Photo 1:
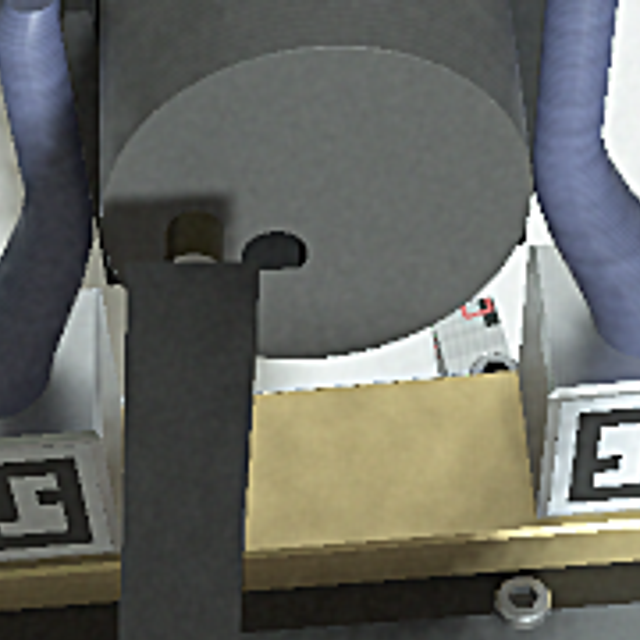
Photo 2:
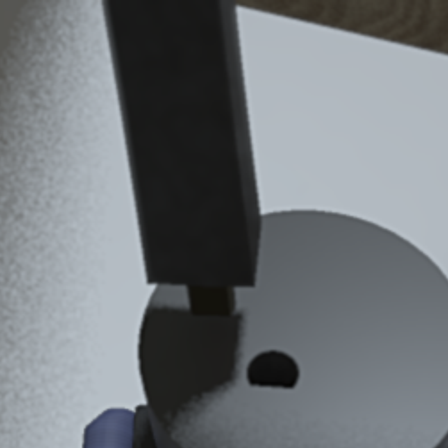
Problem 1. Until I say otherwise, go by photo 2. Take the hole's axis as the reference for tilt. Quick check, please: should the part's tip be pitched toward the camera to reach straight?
No
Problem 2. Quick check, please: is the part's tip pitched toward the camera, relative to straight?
Yes
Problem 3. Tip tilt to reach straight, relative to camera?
6° away from the camera.
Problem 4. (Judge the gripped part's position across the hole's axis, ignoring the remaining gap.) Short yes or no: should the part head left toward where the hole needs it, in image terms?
No
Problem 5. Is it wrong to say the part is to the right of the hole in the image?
Yes
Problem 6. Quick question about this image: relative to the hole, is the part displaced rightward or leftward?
It's displaced leftward.
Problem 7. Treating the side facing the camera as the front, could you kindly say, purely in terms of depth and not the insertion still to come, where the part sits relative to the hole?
Behind it
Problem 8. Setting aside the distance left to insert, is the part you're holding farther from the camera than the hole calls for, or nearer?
Farther
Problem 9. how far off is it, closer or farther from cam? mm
farther, 5.2 mm
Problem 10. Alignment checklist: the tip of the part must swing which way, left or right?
left
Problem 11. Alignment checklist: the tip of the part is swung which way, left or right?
right
